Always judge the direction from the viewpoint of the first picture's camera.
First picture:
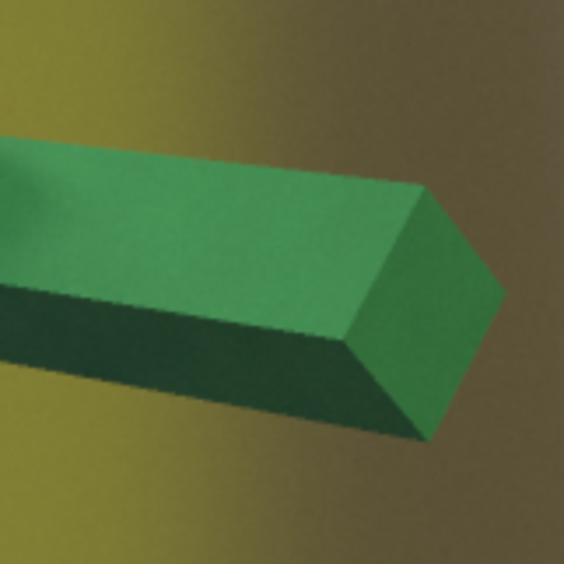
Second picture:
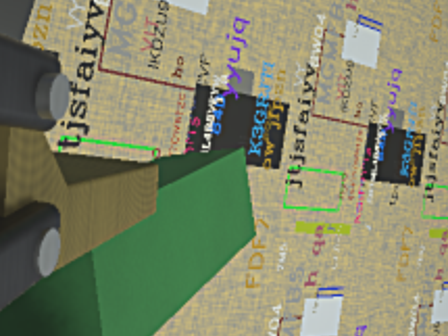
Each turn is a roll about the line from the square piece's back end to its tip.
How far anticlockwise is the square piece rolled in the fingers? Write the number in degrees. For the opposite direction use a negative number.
-12
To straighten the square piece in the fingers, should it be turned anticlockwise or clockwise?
Anticlockwise
